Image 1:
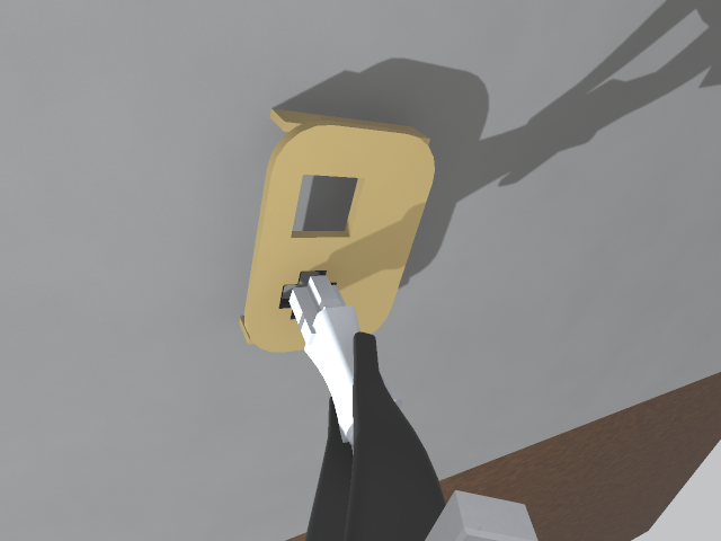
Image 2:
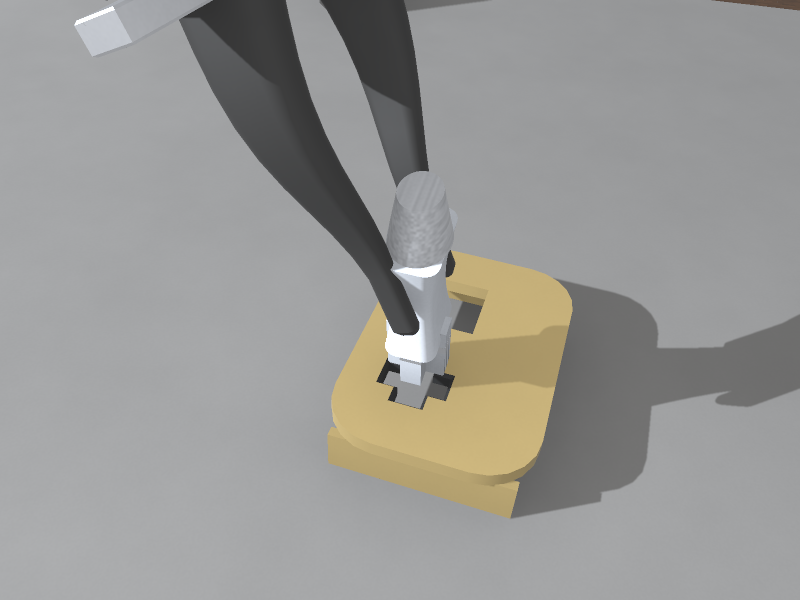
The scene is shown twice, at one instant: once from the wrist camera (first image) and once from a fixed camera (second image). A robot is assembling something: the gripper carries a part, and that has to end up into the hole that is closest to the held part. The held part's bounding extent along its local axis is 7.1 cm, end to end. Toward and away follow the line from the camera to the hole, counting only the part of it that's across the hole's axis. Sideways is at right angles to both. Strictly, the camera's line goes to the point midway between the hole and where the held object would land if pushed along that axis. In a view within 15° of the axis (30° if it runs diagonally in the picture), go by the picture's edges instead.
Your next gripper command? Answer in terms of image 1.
Tilt the part's rear end 7 degrees to the right and 9 degrees toward the viewer, pivoting on its leading end. Shift the part 1.9 mm to the left and 3.6 mm away from the viewer. Then guide it straight in.
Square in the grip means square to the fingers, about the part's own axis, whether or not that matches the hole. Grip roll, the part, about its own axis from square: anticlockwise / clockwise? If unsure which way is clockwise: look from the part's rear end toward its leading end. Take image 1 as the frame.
Anticlockwise
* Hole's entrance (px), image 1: [308, 295]
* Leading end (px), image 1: [312, 291]
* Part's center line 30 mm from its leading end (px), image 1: [341, 357]
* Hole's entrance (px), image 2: [415, 378]
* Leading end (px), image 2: [418, 360]
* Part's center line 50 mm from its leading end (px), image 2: [419, 251]
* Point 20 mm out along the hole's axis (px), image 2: [420, 331]
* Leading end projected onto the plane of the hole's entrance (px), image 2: [417, 369]
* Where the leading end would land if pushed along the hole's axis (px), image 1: [308, 286]
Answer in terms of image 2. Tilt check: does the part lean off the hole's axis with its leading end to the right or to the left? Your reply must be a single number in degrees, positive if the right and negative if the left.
+3
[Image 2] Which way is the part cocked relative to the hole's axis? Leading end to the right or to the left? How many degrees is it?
Right, 3 degrees
